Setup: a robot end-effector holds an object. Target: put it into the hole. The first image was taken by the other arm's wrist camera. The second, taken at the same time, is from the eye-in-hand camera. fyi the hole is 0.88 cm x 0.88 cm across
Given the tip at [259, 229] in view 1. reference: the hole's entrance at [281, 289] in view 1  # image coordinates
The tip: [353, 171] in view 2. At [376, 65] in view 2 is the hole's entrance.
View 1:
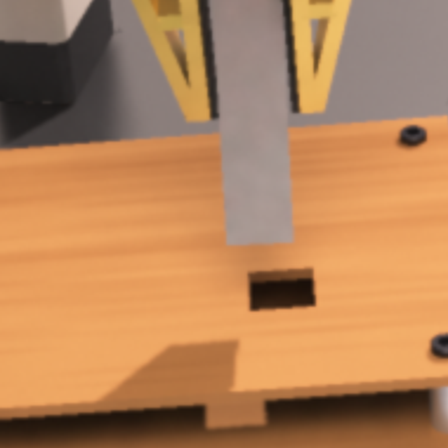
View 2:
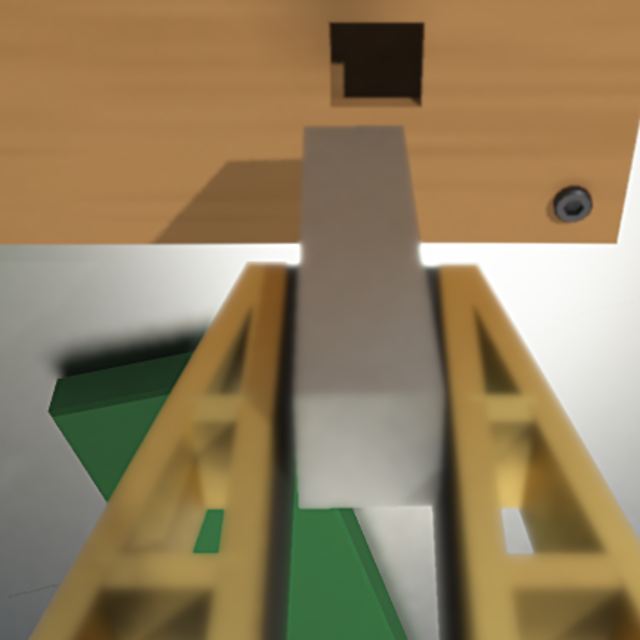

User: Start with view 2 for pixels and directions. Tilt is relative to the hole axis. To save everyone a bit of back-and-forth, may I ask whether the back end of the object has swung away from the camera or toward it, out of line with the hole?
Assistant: Toward

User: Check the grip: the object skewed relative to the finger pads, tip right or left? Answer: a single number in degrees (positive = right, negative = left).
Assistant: -2

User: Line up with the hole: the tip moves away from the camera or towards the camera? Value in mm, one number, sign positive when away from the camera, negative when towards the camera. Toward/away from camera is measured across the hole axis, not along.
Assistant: -3.6

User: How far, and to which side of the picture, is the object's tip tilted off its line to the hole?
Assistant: 2° to the left

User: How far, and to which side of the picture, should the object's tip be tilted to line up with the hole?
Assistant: 2° to the right

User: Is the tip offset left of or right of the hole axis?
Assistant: Left

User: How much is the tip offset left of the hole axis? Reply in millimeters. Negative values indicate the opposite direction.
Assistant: +2.1

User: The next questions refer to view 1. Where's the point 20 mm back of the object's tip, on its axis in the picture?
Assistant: [251, 85]

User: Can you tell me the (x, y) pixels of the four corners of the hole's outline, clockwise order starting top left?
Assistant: [247, 272], [313, 267], [316, 306], [249, 311]

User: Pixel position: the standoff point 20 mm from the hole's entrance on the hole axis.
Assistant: [270, 161]

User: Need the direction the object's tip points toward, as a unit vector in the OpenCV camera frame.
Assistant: [0.06, 0.95, 0.32]

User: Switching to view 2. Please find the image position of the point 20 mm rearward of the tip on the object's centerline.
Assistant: [360, 289]

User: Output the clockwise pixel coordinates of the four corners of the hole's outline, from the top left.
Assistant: [328, 22], [425, 22], [421, 107], [330, 107]

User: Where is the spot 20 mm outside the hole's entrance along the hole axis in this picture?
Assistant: [378, 187]

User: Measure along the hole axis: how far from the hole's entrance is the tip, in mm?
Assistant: 12.2 mm

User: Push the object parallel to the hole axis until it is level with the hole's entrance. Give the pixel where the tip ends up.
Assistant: [354, 100]

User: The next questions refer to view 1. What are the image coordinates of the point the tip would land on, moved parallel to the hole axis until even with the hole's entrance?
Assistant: [266, 306]

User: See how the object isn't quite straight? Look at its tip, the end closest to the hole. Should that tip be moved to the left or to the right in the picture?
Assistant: Right

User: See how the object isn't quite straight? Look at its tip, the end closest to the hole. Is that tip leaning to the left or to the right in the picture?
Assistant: Left
